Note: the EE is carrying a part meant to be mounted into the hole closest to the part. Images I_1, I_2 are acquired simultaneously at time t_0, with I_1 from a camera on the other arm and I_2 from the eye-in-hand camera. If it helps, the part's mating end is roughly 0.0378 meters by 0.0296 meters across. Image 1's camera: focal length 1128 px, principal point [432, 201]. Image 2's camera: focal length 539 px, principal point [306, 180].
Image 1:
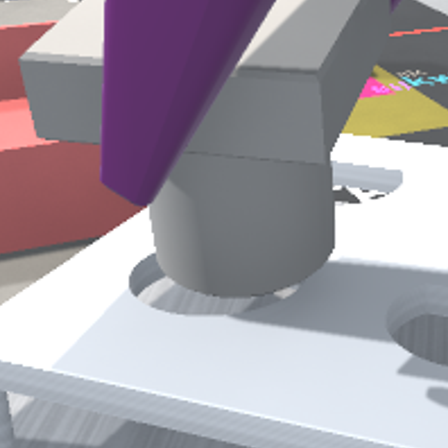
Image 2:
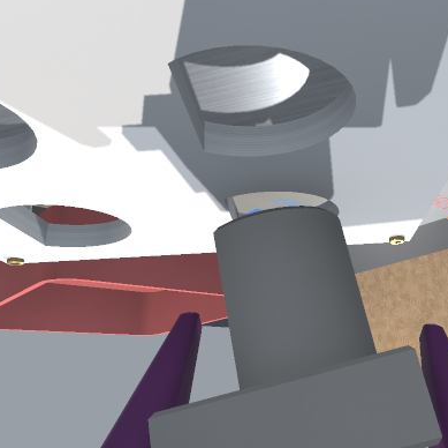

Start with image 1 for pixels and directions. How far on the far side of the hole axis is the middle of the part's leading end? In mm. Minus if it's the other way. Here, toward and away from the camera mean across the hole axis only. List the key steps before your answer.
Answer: Image 1: leading end at [247, 245], hole at [219, 272]
Image 2: leading end at [269, 235], hole at [271, 216]
Let g be the gap along the axis, d the offset away from image 1's camera, and s the offset to the right in image 1
s ≈ 6.3 mm
In image 1 it looks 5.2 mm out along the axis: 0.9 g + 0.44 d - 0.01 s = 5.2
In image 2 it looks -0.5 mm across the axis (right is positive): -0.84 d - 0.55 s = -0.5
Solving: g = 7.6 mm, d = -3.5 mm
Answer: -3.5

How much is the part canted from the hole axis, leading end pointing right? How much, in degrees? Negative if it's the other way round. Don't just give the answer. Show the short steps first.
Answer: Leading end at [247, 245]
30 mm back along its center line: [232, 122]
If it were straight, that would be at [239, 111]
The difference has a component of 7.3 px left
At about 5.09 px/mm, that's 7.3 / 5.09 = 1.4 mm
Its rear end leans asin(1.4 / 30) = 3° that way, so its leading end points right
Answer: 3

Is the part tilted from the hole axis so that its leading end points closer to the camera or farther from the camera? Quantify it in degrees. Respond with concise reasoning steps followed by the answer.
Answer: If it were straight, the part would be seen about 65° from end-on
It's seen about 55° from end-on
Its rear end leans 65 - 55 = 10° closer to the camera, so its leading end points farther from the camera
Answer: 10° farther

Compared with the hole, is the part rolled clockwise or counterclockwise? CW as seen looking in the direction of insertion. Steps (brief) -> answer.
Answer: Across its leading end, its midline runs from [168, 237] to [327, 254]
Matched to the hole, that would run from [174, 230] to [323, 261]
So it's rolled about 9° counterclockwise
Answer: Counterclockwise
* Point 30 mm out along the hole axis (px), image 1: [209, 142]
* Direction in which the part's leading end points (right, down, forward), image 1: [0.01, 0.83, 0.55]
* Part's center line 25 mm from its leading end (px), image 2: [290, 329]
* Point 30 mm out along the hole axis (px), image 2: [274, 325]
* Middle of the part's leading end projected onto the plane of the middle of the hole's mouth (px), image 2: [269, 207]
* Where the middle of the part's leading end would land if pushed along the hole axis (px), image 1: [249, 277]
